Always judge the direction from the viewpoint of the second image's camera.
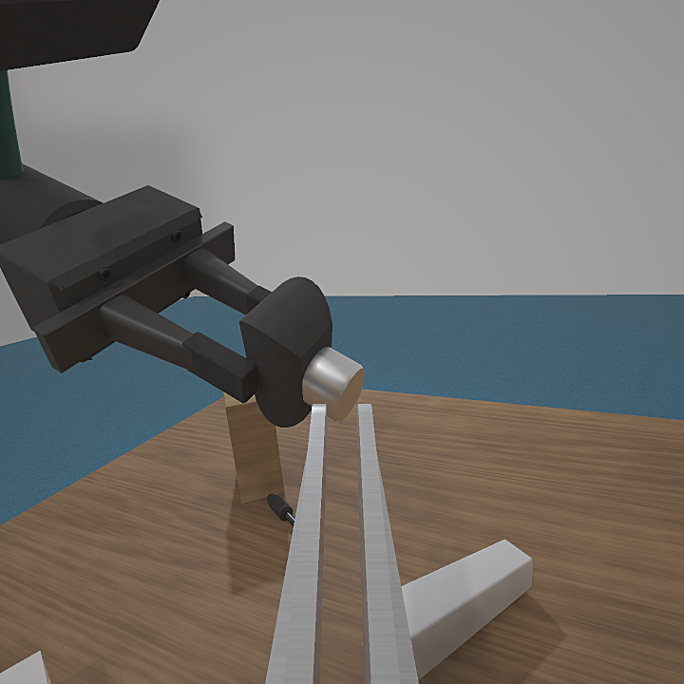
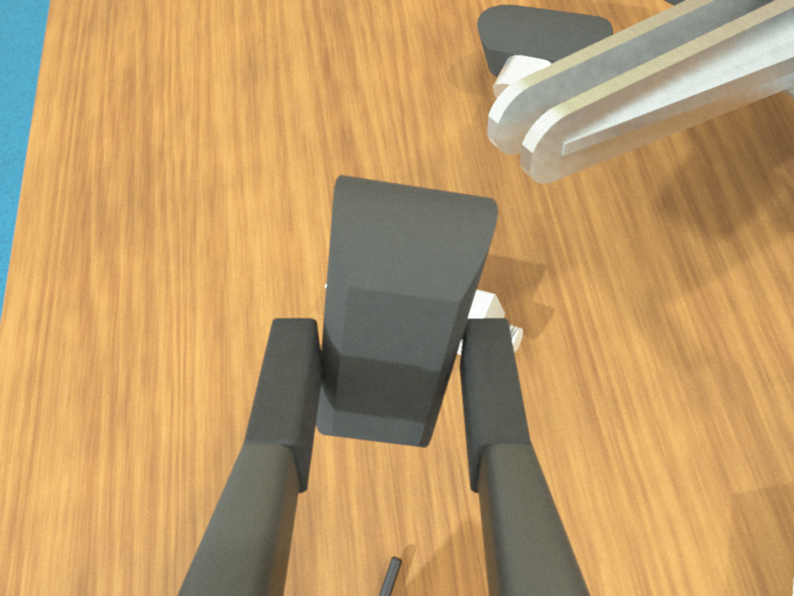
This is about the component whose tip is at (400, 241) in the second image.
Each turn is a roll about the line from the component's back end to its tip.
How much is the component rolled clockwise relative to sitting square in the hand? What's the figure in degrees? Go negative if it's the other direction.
8
